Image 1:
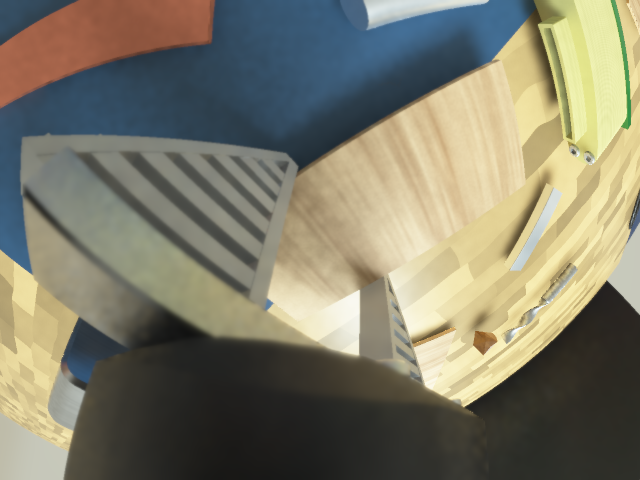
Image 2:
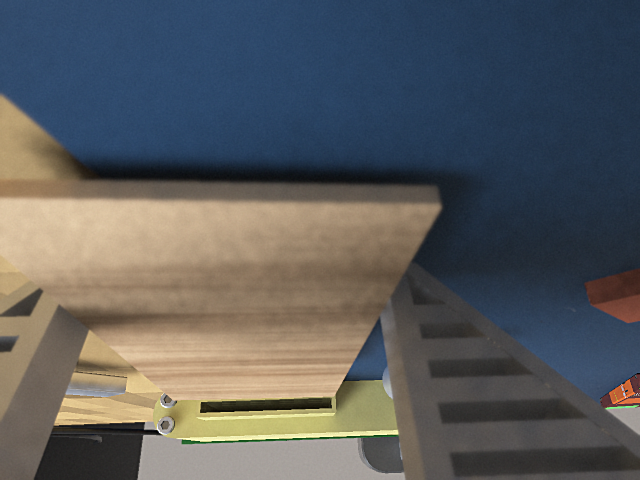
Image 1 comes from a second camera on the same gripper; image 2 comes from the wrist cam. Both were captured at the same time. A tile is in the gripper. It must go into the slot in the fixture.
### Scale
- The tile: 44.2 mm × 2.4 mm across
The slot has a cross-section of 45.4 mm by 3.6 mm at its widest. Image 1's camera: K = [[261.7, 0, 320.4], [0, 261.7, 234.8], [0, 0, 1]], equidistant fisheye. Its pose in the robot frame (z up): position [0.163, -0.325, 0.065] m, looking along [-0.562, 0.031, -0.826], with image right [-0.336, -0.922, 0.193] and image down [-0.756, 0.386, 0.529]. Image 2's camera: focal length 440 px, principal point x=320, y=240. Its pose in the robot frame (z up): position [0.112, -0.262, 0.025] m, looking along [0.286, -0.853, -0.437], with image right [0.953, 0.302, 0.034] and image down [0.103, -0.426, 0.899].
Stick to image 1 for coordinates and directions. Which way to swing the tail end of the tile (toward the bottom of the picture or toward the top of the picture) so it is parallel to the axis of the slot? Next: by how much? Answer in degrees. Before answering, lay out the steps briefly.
Leading end at x=516, y=127
50 mm back along its center line: x=386, y=208
If it were straight, that would be at x=396, y=222
The difference has a component of 16.7 px toward the top of the picture
At about 3.65 px/mm, that's 16.7 / 3.65 = 4.6 mm
Its tail end leans asin(4.6 / 50) = 5° that way, so its leading end points toward the bottom of the picture
Answer: 5 degrees down
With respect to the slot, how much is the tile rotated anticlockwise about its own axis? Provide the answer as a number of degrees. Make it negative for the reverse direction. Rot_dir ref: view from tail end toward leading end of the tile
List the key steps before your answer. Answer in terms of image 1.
Across its leading end, its midline runs from x=498, y=59 to x=523, y=182
Matched to the slot, that would run from x=498, y=59 to x=523, y=182
So it's rolled about 0°
Answer: 0
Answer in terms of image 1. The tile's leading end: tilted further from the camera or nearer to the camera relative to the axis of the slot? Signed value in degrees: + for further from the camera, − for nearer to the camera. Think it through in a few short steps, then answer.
If it were straight, the tile would be seen about 53° from end-on
It's seen about 53° from end-on
Its tail end leans 53 - 53 = 0°
Answer: 0
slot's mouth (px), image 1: x=562, y=87
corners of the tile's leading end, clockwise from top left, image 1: x=495, y=59, x=501, y=59, x=526, y=183, x=521, y=180
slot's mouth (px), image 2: x=266, y=405
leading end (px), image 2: x=255, y=394
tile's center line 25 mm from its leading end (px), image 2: x=249, y=373
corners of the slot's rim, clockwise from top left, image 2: x=200, y=401, x=331, y=397, x=331, y=408, x=199, y=412
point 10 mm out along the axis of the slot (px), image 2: x=263, y=402
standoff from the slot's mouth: 32.8 mm
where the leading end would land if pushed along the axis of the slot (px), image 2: x=266, y=405
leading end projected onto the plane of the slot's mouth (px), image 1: x=562, y=87
